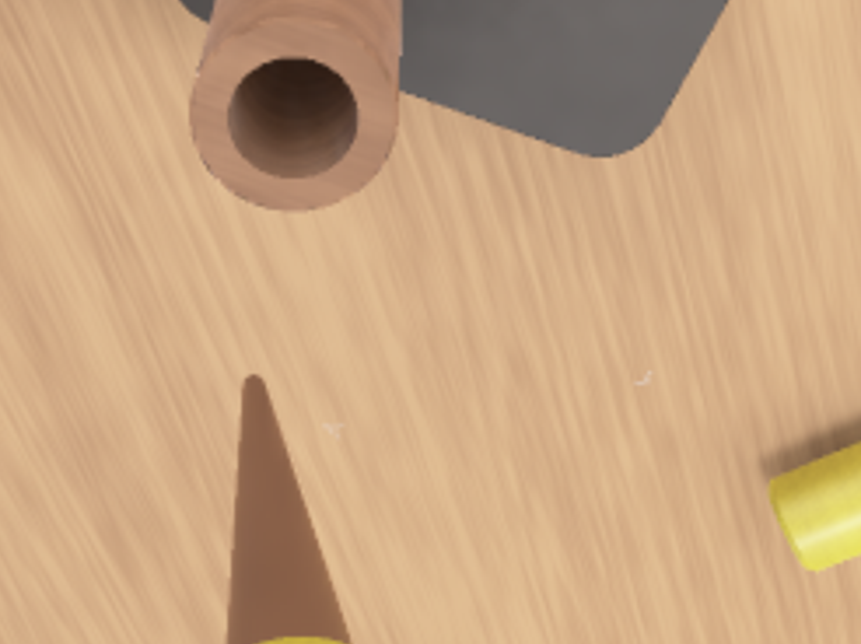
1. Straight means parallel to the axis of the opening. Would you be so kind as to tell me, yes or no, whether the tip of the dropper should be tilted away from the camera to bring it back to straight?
No

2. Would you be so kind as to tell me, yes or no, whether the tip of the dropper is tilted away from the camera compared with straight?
Yes

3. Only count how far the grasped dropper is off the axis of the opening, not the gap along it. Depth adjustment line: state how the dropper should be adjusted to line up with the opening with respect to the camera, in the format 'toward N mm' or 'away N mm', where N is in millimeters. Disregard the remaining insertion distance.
toward 24.9 mm

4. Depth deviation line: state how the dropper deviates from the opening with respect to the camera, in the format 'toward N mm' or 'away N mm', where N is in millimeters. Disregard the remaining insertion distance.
away 24.9 mm

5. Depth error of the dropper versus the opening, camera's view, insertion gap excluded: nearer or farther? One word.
farther

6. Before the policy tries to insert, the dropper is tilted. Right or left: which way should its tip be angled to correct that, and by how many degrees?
Right, 8 degrees
